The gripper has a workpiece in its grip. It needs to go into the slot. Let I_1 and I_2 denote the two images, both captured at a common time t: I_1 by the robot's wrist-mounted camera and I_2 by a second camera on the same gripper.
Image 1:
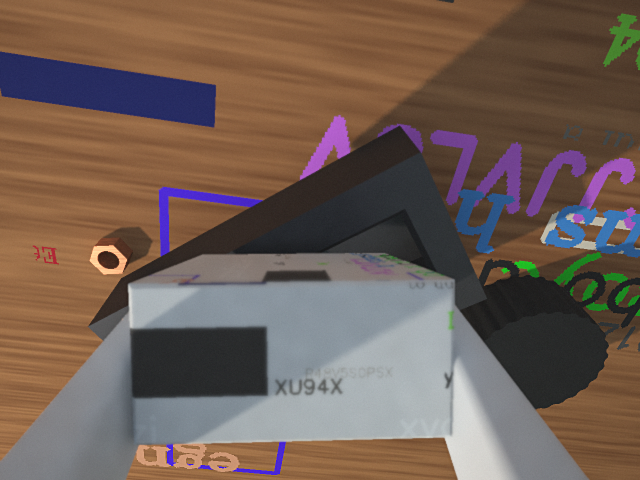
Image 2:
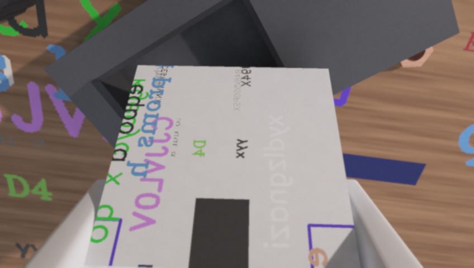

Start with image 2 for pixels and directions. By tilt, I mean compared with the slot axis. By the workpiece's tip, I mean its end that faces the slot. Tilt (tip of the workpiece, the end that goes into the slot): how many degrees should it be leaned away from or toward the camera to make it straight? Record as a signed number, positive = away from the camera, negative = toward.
26°

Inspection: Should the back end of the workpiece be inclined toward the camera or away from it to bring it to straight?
The back end should be inclined 26° toward the camera.

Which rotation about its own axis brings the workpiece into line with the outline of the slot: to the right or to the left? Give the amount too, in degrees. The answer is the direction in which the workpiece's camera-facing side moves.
30 degrees left

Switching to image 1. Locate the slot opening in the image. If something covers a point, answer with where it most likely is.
[340, 289]

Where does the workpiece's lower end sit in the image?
[294, 298]

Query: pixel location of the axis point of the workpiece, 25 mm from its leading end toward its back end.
[294, 317]

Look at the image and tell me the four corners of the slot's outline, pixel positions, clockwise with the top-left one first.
[244, 293], [401, 216], [437, 285], [290, 349]

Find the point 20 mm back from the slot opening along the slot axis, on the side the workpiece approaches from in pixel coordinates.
[345, 329]

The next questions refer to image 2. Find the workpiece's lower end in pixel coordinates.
[233, 96]

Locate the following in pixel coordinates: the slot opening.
[189, 79]

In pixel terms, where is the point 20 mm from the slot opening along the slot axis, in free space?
[181, 103]

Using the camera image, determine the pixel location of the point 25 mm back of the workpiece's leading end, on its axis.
[229, 162]

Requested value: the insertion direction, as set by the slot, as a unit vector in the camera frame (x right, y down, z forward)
[0.00, -0.49, 0.87]

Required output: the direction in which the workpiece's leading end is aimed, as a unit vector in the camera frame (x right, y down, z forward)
[0.03, -0.83, 0.56]

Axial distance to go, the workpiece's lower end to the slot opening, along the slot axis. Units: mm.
8.6 mm

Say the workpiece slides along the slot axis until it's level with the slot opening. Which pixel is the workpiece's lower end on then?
[233, 86]

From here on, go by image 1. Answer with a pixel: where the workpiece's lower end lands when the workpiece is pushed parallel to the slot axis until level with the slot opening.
[294, 283]

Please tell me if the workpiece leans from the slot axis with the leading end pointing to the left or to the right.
Left

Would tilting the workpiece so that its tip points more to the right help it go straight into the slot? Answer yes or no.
yes
